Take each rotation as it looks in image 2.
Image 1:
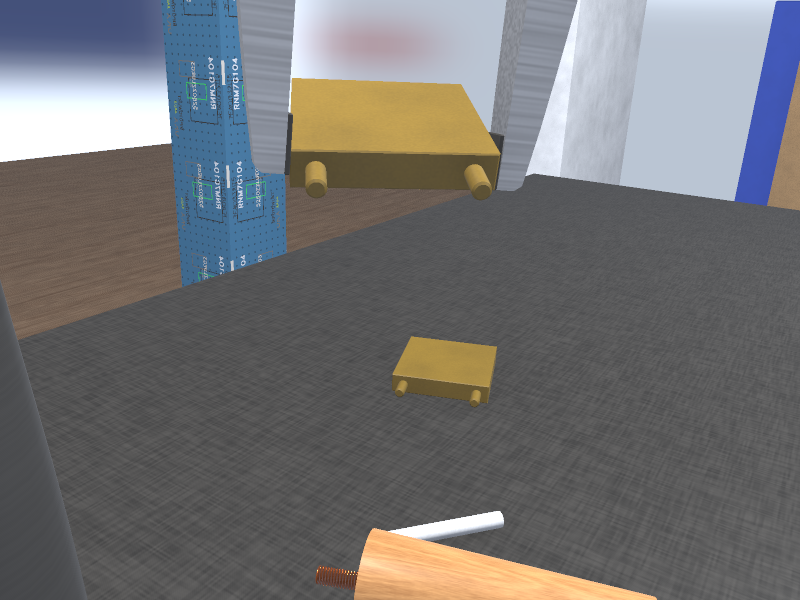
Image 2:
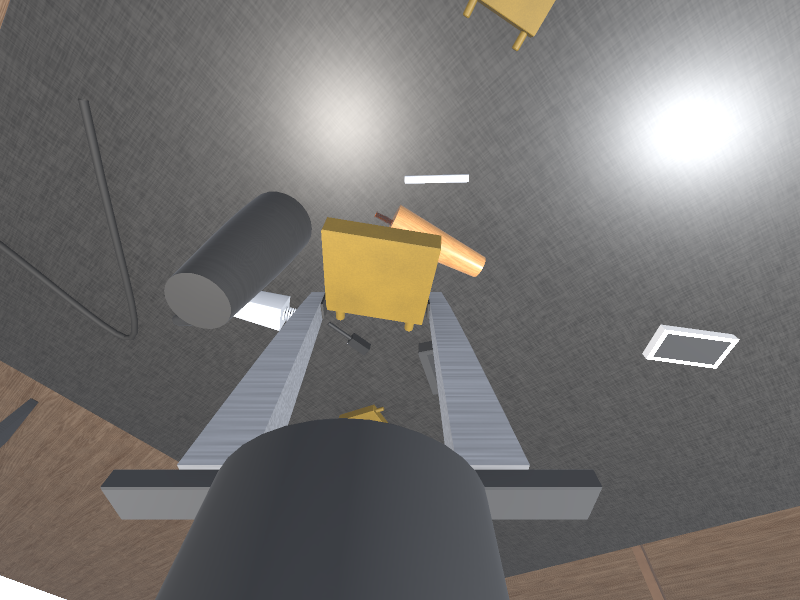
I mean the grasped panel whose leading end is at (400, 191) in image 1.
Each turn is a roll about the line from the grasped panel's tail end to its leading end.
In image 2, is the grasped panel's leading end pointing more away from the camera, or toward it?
away
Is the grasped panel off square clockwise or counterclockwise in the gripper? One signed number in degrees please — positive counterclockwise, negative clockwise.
-7
